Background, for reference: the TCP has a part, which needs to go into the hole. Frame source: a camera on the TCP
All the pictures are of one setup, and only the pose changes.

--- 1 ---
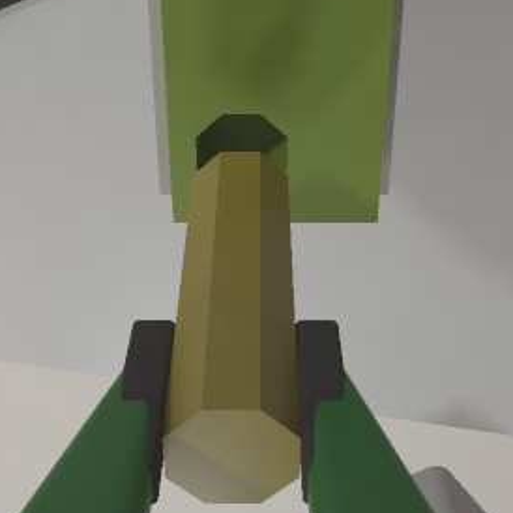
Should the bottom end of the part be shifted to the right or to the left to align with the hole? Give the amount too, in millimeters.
0.0 mm
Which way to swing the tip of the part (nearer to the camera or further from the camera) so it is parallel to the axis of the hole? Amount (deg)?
0°
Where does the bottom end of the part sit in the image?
[240, 191]
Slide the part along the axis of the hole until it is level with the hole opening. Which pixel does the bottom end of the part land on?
[241, 153]

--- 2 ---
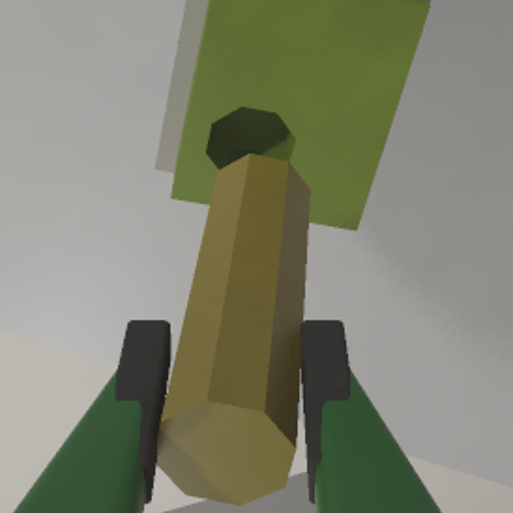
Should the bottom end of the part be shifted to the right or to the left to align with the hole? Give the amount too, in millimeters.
2.4 mm left
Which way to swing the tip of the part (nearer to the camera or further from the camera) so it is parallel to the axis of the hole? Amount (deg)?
1° nearer
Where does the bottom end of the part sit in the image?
[260, 196]
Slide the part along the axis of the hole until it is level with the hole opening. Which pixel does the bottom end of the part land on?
[260, 127]

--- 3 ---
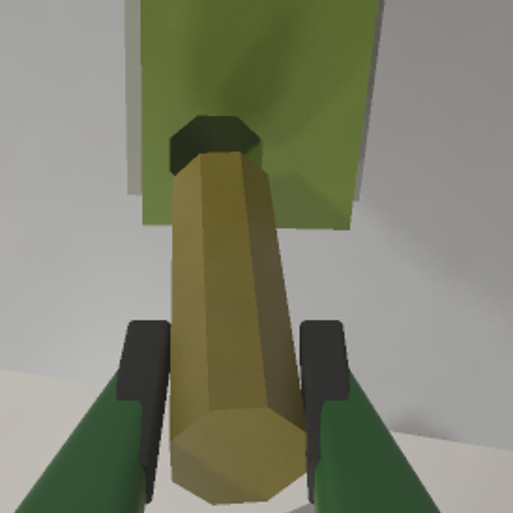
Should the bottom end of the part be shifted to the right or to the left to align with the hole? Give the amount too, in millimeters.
1.2 mm left
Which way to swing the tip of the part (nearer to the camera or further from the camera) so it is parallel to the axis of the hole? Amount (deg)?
0°
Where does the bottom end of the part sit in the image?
[221, 192]
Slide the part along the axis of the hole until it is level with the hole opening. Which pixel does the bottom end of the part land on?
[221, 162]

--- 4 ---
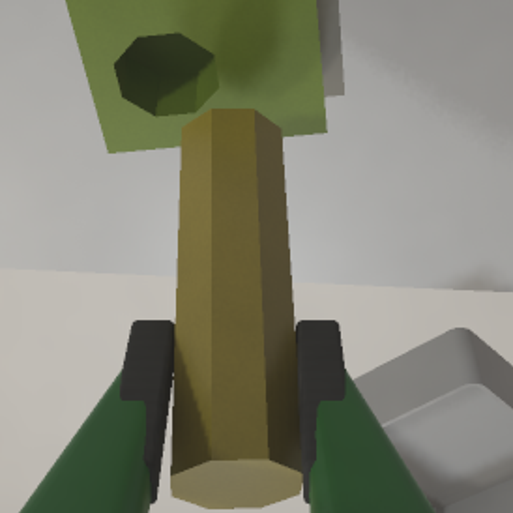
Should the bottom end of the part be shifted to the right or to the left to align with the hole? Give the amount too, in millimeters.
14.1 mm left
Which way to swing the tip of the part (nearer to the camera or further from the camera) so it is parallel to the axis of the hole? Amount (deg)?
9° further
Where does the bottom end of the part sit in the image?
[230, 141]
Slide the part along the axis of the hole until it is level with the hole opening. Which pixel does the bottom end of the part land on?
[231, 107]

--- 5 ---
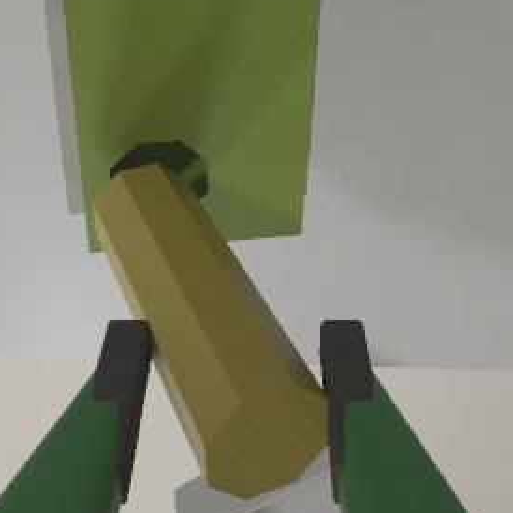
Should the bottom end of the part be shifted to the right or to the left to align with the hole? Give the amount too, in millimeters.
4.4 mm right
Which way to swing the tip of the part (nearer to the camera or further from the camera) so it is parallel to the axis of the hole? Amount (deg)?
8° nearer
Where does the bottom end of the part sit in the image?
[142, 208]
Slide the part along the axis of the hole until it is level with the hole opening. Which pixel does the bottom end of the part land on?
[140, 190]

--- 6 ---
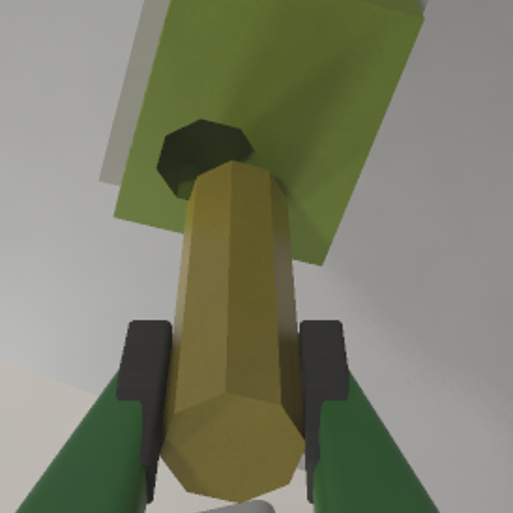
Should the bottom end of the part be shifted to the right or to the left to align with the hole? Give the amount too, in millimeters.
6.8 mm left
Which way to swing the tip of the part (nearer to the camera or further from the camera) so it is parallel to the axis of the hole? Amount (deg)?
4° nearer
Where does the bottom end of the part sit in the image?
[236, 204]
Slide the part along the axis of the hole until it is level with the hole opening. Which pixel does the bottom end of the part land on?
[237, 195]
